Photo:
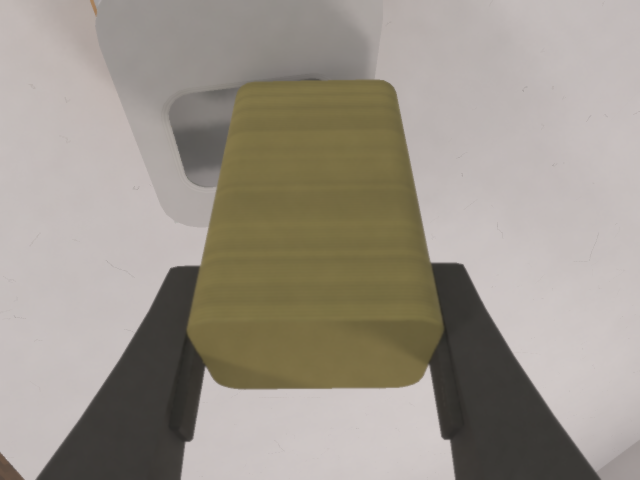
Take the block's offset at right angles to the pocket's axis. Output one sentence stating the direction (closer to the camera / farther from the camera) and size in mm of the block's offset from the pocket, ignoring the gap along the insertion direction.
The block is 1.1 mm closer to the camera.

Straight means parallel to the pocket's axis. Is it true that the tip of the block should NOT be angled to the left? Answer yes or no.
no

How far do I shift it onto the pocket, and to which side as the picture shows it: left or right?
17.4 mm to the left

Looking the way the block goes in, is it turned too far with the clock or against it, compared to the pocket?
Against it

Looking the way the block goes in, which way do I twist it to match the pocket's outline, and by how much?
Clockwise, 3°

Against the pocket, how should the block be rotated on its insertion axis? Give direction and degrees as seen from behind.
Clockwise 3°

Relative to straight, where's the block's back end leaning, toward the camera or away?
It's leaning toward the camera.
